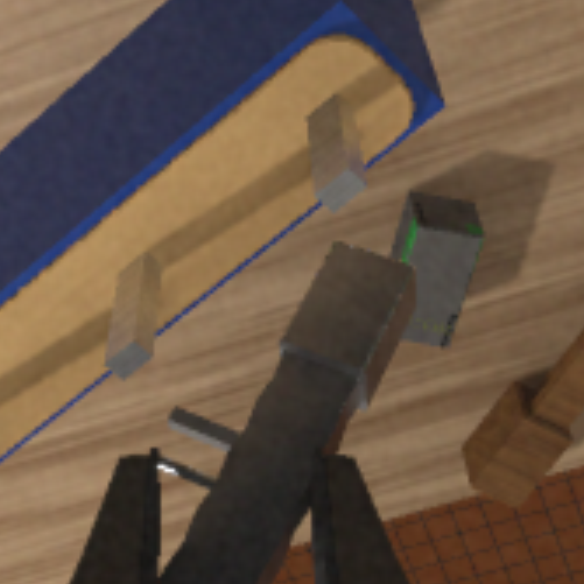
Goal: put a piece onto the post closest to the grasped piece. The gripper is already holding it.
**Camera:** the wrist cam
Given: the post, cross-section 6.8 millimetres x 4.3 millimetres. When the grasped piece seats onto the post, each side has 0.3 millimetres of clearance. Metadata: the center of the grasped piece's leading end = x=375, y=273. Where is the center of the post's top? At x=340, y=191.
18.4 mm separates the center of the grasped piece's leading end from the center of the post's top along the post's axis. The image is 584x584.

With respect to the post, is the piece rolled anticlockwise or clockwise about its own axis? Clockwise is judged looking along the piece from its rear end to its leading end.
Clockwise
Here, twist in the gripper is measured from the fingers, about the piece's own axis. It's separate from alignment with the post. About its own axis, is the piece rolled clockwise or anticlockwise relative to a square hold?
Anticlockwise
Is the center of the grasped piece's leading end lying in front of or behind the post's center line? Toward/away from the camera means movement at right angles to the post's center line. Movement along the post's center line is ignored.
Behind
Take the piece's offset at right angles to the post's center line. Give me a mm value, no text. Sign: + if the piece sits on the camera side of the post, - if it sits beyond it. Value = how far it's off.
-2.4
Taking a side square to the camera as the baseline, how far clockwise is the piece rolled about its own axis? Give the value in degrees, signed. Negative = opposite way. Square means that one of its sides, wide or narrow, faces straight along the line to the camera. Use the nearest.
-18
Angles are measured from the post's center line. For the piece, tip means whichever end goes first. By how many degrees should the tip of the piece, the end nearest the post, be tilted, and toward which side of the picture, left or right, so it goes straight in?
30° to the left
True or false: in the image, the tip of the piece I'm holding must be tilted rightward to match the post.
False
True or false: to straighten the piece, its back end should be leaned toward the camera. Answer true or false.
true
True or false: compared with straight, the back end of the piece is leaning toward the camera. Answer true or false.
false
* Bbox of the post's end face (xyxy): [313, 168, 367, 213]
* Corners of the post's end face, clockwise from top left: x=313, y=195, x=347, y=168, x=367, y=186, x=333, y=213
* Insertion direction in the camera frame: [0.02, -0.38, 0.92]
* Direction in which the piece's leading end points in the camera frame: [0.46, -0.62, 0.64]
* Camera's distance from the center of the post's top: 19.2 cm
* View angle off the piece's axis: 56°
